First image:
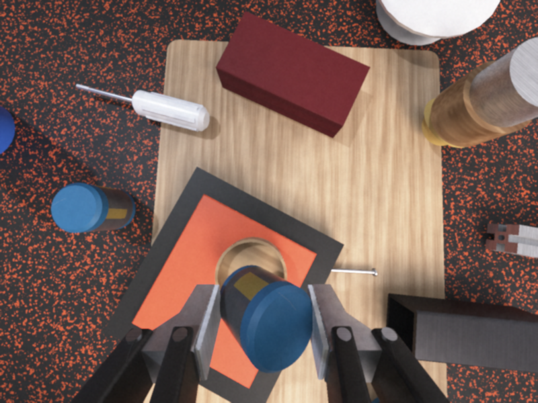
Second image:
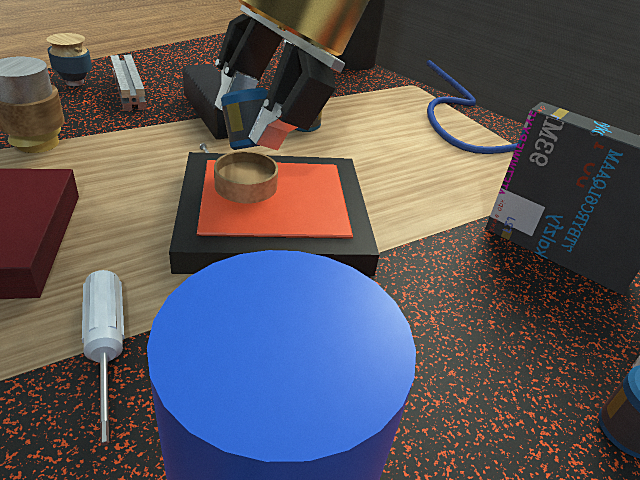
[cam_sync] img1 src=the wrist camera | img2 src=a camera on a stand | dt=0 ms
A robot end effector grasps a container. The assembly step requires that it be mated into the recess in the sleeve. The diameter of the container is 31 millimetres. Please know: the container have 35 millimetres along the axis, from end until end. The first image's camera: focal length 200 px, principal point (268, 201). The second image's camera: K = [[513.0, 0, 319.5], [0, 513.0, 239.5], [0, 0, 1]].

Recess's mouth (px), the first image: (251, 275)
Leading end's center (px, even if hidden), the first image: (245, 294)
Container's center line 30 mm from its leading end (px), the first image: (278, 323)
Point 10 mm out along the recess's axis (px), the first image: (249, 281)
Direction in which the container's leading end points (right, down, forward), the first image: [-0.52, 0.02, 0.85]
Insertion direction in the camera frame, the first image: [-0.01, 0.07, 1.00]
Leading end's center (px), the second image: (254, 146)
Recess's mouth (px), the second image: (246, 166)
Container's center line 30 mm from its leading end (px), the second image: (245, 100)
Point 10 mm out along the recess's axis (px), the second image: (246, 153)
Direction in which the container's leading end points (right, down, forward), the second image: [0.17, 0.97, 0.20]
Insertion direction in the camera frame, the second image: [-0.10, 0.78, 0.62]
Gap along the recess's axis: 15.0 mm
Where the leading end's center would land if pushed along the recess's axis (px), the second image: (253, 166)
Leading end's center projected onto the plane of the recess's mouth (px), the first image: (248, 284)
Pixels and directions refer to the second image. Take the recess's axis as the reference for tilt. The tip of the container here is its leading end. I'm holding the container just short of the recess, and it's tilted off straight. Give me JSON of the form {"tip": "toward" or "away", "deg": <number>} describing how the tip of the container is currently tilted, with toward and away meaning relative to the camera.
{"tip": "toward", "deg": 29}
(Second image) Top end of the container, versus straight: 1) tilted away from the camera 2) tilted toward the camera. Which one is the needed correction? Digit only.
2
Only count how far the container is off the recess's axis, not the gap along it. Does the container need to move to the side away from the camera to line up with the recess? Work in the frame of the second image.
No
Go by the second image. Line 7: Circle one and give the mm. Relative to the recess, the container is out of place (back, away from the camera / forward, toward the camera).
Back, away from the camera, 1.1 mm
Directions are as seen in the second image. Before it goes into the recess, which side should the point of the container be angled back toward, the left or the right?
It should be angled back toward the left.
